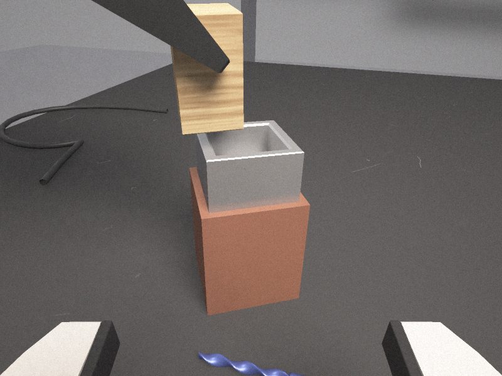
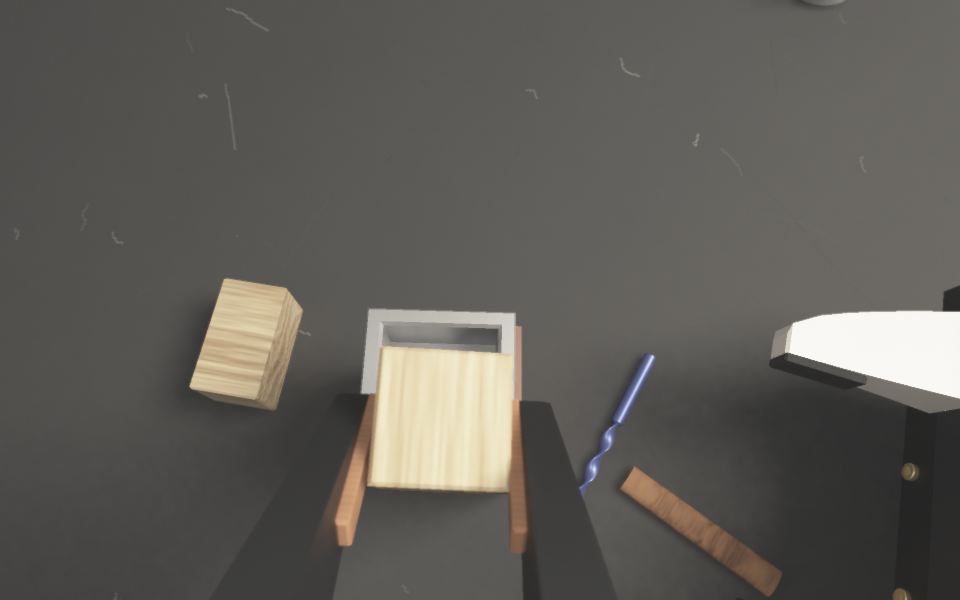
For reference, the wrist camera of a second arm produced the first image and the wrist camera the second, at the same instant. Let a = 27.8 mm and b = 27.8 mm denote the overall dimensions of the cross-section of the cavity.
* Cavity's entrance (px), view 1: [244, 137]
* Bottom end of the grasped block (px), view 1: [209, 121]
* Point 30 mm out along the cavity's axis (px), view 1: [245, 58]
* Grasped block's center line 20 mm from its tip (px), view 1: [205, 66]
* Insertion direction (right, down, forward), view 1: [-0.02, 0.87, 0.50]
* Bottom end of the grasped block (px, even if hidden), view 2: [437, 439]
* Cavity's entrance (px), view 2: [438, 382]
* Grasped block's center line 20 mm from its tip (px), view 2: [440, 429]
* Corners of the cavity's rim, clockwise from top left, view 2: [383, 324], [498, 327], [496, 445], [373, 441]
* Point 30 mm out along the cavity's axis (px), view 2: [431, 348]
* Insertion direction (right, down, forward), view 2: [-0.02, 0.33, 0.94]
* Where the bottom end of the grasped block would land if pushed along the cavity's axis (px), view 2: [439, 443]
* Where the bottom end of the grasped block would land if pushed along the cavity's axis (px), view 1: [210, 141]

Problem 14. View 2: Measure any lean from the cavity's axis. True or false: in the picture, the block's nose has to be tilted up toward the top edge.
False

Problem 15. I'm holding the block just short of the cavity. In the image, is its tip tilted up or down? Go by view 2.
Up

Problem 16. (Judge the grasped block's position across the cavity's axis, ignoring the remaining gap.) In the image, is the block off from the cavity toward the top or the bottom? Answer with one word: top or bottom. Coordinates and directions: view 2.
bottom

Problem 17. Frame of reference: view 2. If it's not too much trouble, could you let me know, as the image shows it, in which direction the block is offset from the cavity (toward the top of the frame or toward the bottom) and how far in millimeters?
Toward the bottom of the frame, 14.0 mm
